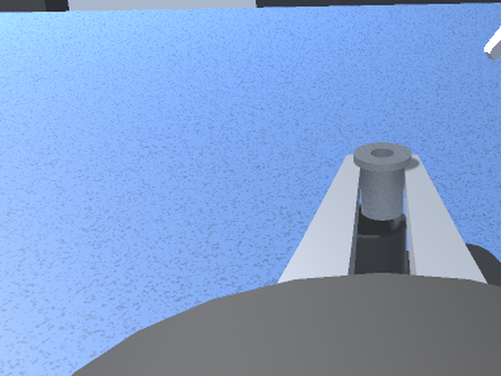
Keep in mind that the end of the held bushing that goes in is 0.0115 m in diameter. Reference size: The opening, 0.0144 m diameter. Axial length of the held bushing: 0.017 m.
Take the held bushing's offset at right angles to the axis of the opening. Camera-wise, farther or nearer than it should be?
Nearer
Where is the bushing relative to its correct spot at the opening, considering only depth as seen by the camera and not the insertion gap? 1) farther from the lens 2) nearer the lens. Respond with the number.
2
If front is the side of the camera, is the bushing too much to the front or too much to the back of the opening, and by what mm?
Too much to the front, 3 mm.
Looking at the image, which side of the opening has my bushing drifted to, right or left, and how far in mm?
Right, 3 mm
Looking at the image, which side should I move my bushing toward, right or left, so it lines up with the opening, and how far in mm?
Left, 3 mm
